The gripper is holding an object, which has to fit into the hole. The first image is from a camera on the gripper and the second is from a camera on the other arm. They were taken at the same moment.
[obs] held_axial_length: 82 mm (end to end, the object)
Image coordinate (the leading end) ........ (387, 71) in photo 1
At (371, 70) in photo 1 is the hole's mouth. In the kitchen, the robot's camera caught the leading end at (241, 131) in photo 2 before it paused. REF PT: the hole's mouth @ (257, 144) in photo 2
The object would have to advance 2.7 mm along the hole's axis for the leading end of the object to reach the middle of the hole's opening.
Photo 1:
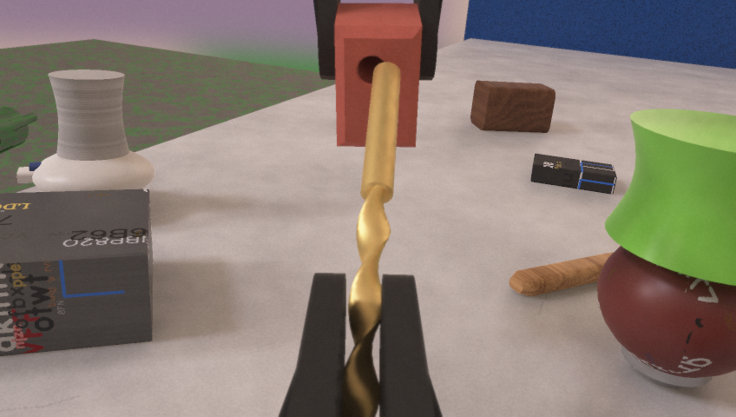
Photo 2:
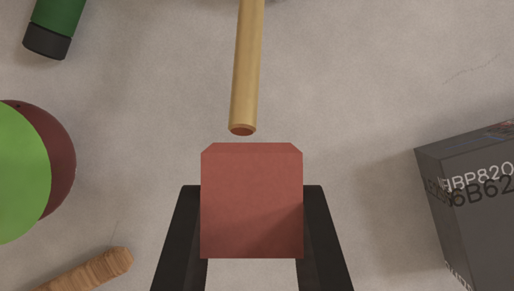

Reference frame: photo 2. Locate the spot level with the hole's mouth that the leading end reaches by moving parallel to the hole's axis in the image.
(241, 144)

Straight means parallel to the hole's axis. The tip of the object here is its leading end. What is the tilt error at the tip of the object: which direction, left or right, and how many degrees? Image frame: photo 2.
Left, 4°

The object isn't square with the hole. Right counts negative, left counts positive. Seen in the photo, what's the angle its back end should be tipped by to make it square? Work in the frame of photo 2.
4°

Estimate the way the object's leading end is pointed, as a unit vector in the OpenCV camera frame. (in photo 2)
[-0.06, 0.94, -0.35]

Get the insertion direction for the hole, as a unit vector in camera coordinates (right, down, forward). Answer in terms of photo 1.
[0.02, -0.53, 0.85]

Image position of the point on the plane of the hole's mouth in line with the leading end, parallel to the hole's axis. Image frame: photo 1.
(386, 67)

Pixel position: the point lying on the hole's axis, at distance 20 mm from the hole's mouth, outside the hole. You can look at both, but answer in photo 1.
(371, 105)

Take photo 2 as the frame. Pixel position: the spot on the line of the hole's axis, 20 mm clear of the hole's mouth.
(257, 51)

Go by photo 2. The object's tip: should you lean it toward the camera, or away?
away

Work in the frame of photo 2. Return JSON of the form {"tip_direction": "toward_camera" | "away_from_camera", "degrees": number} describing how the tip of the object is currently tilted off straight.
{"tip_direction": "toward_camera", "degrees": 17}

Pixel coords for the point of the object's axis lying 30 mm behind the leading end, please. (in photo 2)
(250, 13)

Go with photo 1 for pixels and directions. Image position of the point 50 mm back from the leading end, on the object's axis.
(371, 252)
